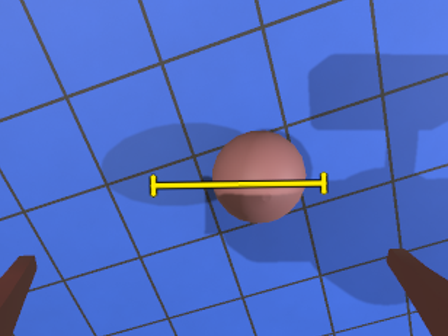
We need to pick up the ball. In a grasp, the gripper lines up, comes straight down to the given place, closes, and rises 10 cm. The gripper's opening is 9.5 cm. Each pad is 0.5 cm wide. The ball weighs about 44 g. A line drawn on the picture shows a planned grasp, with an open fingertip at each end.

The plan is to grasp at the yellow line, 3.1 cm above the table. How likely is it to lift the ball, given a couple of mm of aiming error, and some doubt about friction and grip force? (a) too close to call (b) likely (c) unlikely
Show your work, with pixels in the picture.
Open fingertips: (153, 185) and (323, 183)
Way in: clear.
The fingers overlap it by 2.1 cm from their tips.
Width at the pads: 4.9 cm
Once gripped, the pads press on it about 10° from head-on.
Weight: about 44 g
Center of mass: (258, 177), 0.2 cm horizontally from the middle of where it's gripped
The pads can hold that.
Answer: b
